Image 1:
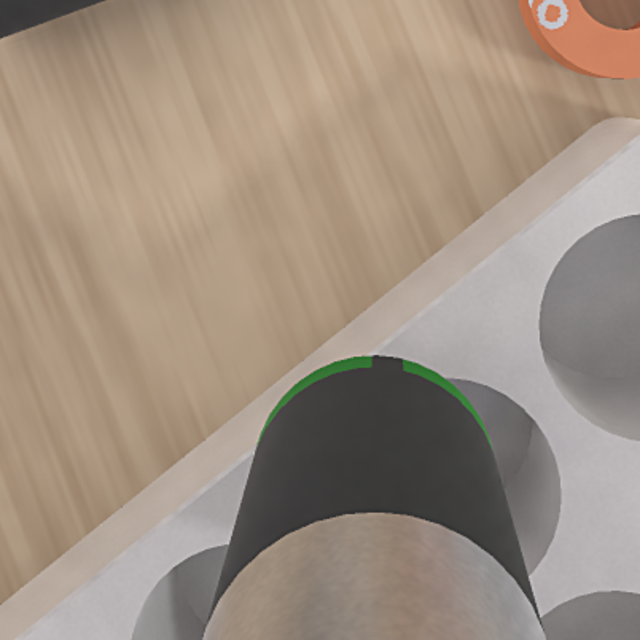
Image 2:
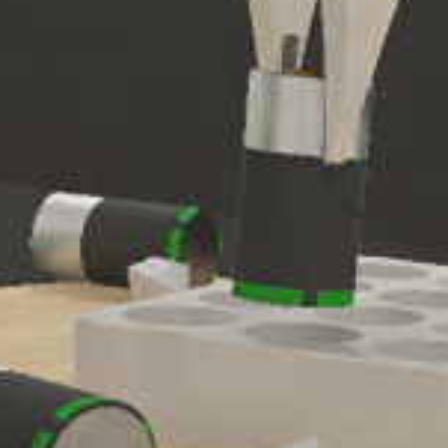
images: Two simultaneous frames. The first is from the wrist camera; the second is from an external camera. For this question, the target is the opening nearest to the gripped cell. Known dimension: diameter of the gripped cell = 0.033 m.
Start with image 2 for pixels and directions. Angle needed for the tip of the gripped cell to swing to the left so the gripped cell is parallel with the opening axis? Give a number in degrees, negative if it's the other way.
-2
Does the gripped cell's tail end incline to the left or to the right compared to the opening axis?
Right
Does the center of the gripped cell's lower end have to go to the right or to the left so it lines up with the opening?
Right
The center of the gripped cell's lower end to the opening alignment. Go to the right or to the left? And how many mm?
Right, 2.9 mm
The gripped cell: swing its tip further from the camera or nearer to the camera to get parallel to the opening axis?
Further
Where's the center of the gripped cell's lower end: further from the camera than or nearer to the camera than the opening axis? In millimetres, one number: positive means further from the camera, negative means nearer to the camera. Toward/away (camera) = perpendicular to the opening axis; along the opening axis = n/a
-12.5
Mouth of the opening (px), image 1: (447, 493)
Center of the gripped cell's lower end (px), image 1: (374, 475)
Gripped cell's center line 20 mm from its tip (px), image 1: (374, 561)
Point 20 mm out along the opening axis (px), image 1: (456, 565)
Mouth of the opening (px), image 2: (302, 332)
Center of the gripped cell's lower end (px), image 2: (293, 299)
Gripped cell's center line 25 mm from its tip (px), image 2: (301, 208)
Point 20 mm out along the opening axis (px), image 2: (305, 262)
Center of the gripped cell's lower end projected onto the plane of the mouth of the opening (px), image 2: (291, 340)
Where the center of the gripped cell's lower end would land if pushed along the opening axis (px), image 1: (376, 441)
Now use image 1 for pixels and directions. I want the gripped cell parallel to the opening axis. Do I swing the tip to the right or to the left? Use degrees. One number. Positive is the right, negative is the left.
1
